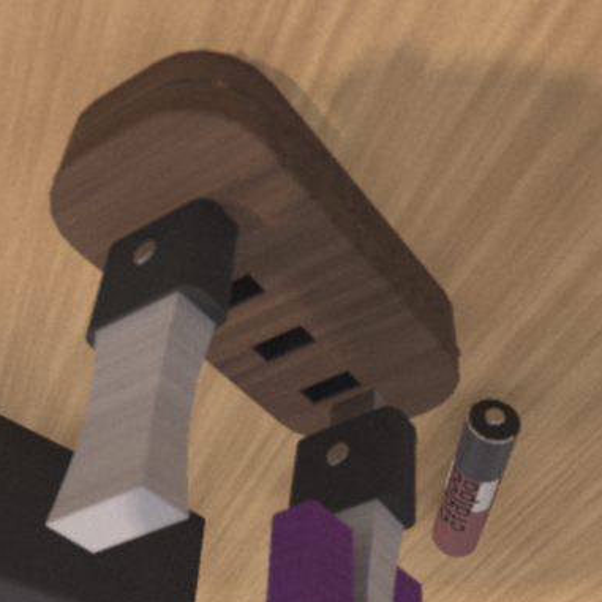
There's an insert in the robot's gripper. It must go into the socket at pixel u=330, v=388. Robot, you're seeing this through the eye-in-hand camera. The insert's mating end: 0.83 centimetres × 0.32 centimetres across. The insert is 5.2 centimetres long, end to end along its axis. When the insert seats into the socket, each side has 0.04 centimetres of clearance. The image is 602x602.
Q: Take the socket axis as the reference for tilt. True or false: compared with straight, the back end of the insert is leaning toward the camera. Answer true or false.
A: true
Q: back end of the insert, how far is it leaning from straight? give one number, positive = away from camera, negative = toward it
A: -6°
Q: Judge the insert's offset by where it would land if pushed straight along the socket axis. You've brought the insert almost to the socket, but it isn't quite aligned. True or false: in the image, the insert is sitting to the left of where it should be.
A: False
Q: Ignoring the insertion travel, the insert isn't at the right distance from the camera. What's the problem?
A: It's too close to the camera.
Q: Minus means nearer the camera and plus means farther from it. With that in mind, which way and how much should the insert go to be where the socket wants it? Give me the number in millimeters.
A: +1 mm
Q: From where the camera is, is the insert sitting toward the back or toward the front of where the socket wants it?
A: front
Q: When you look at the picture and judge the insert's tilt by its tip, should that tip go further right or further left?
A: The tip should go further left.
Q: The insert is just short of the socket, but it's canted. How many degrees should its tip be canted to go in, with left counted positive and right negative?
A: +4°
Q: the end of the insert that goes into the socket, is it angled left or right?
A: right
